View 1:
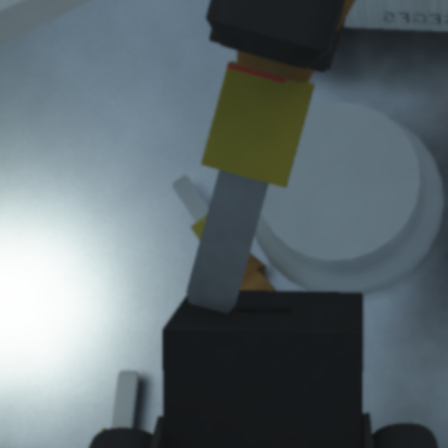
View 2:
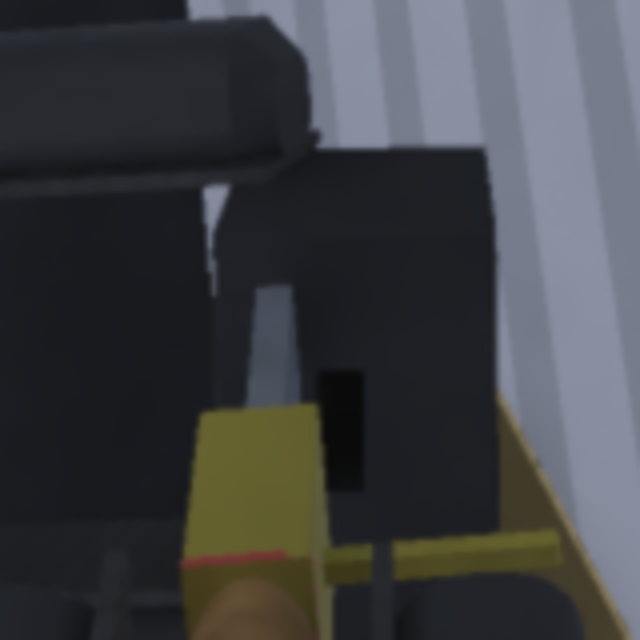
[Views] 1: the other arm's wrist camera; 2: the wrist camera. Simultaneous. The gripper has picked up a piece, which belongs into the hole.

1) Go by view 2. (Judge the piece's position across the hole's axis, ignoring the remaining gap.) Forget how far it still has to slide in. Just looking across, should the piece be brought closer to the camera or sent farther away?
farther away
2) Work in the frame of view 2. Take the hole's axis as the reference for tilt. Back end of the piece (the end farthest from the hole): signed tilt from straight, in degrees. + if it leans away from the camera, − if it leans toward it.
15°
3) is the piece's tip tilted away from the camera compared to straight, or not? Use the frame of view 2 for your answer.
no
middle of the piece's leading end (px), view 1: (208, 306)
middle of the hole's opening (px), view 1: (263, 309)
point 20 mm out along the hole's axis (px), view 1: (262, 114)
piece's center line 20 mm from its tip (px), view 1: (261, 113)
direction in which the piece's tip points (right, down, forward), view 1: [-0.27, 0.96, 0.08]
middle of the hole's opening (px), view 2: (340, 432)
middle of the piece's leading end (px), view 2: (279, 325)
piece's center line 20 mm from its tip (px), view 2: (260, 597)
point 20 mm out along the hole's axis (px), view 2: (324, 588)
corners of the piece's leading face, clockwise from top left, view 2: (262, 287), (289, 285), (296, 363), (269, 365)
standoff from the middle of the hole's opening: 1 mm
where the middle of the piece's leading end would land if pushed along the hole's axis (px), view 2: (280, 319)
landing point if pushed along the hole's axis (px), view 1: (208, 317)
